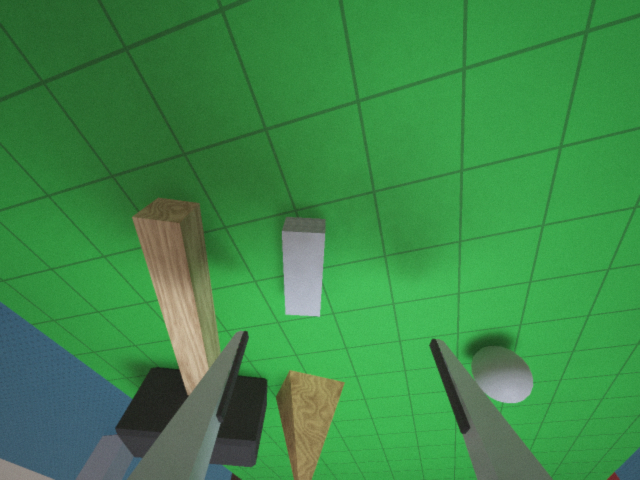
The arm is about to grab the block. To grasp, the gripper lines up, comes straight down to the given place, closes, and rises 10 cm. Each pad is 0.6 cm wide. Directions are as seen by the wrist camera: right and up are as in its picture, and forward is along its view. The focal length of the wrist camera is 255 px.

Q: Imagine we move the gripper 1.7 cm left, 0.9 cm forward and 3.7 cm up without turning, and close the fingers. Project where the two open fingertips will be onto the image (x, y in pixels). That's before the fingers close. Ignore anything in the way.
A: [223, 263] and [393, 270]

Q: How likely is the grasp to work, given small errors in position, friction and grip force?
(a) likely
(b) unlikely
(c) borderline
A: a
